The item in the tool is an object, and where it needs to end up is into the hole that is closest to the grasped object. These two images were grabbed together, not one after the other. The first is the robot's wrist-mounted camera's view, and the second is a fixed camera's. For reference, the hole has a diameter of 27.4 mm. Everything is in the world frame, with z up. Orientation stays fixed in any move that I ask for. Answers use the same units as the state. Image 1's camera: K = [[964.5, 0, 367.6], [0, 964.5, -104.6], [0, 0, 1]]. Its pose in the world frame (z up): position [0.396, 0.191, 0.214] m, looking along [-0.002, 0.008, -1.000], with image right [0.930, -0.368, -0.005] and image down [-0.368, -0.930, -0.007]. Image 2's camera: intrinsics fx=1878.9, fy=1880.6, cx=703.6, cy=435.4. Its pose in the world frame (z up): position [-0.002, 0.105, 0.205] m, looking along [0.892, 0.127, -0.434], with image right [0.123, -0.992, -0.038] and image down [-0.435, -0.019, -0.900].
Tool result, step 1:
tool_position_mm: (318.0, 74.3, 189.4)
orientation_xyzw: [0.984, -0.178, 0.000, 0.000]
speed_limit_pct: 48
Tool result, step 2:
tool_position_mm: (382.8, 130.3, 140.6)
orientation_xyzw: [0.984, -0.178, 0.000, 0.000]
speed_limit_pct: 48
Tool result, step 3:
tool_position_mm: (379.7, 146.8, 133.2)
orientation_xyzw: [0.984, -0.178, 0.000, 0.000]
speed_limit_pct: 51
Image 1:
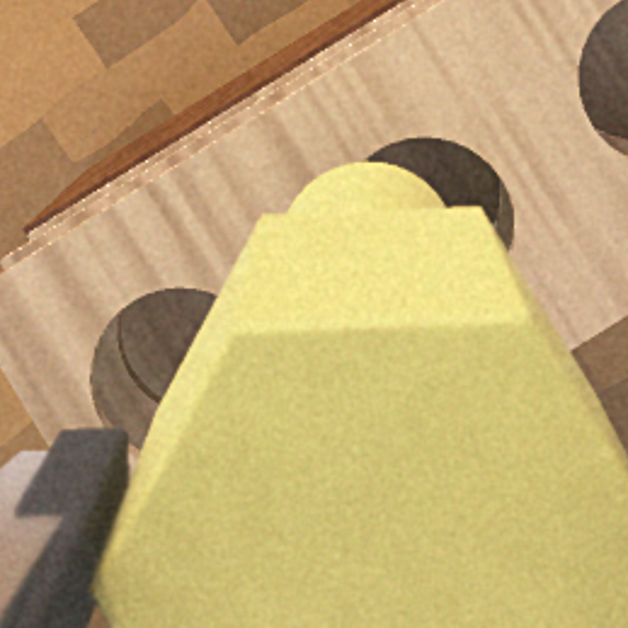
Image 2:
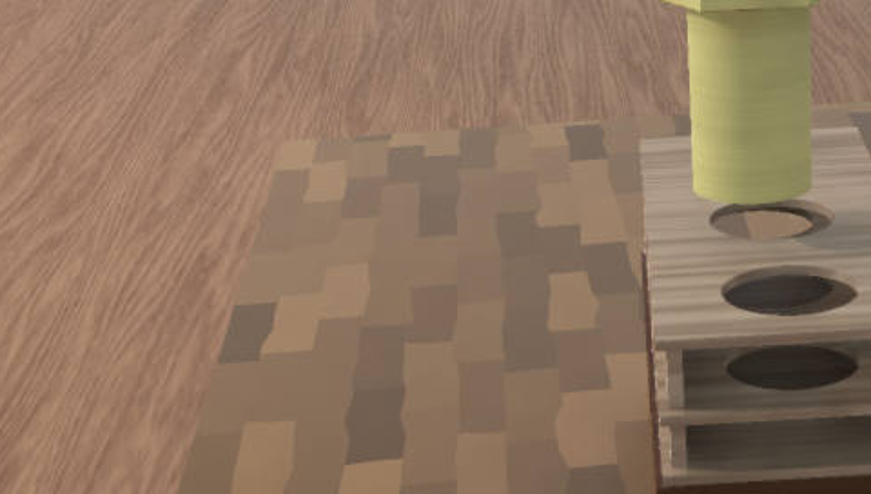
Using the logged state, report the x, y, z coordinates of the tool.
(379.7, 146.8, 133.2)
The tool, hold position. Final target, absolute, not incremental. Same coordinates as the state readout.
(379.7, 146.8, 133.2)
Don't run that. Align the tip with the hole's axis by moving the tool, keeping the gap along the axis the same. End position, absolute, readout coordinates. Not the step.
(387.6, 143.7, 133.2)
